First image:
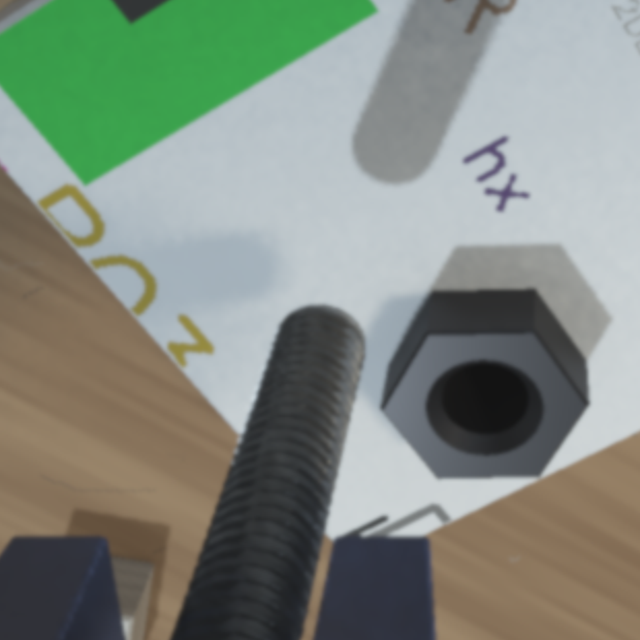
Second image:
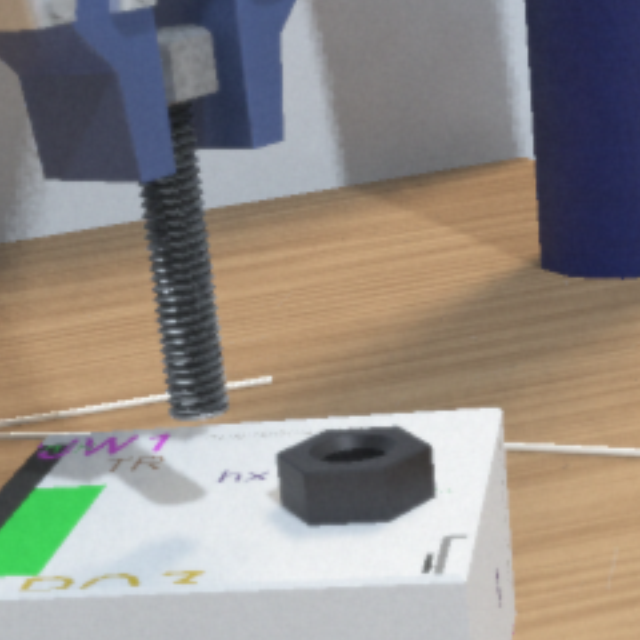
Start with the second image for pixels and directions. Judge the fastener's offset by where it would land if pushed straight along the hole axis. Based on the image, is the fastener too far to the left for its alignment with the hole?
Yes
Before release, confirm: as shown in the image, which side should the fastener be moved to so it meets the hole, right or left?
Right
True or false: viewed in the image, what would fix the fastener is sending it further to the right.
True
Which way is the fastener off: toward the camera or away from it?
Toward the camera, 1.1 mm.
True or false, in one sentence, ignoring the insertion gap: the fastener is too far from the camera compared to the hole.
False, it is not too far from the camera.
